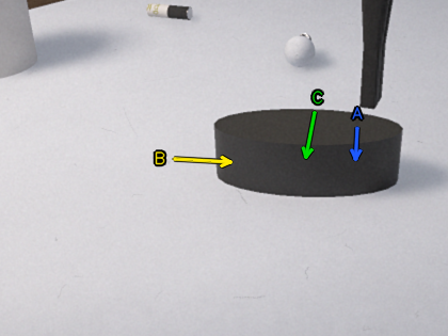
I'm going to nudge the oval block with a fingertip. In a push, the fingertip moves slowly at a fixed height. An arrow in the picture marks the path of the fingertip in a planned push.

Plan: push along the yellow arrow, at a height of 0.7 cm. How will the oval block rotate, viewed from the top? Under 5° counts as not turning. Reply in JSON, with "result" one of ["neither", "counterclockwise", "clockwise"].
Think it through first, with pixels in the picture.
The push goes from (174, 158) to (230, 162).
In the picture, it goes mostly right.
The center of mass is at (306, 151). Projected to the push's height, it's at (306, 166).
The push's line passes through the center of mass.
Pushing right, through the center of mass, slides it with almost no turn.
Answer: {"result": "neither"}
